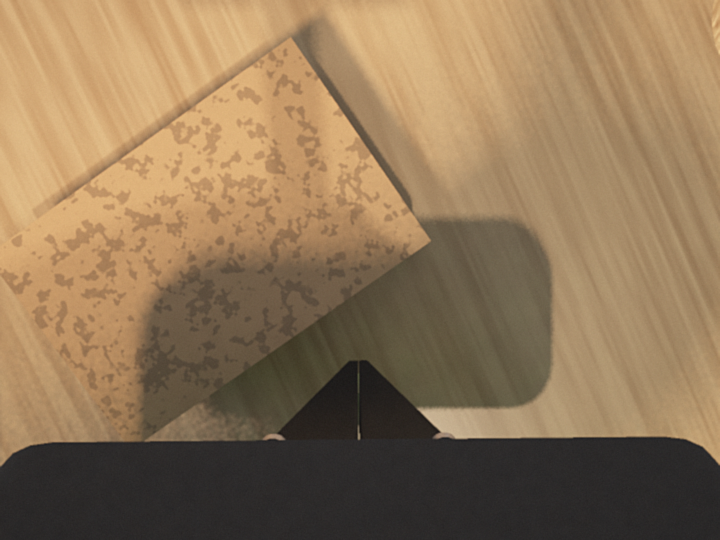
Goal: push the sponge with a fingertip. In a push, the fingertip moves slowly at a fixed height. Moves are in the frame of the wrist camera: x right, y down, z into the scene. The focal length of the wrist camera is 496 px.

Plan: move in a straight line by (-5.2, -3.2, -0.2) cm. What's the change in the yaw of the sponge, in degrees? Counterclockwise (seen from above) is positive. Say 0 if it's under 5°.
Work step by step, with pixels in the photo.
The push goes from (358, 376) to (183, 272).
In the photo, it goes mostly left.
The center of mass is at (223, 247). Projected to the push's height, it's at (217, 248).
The push's line passes below the center of mass.
Pushing left, below the center of mass, turns it clockwise.
Answer: -21
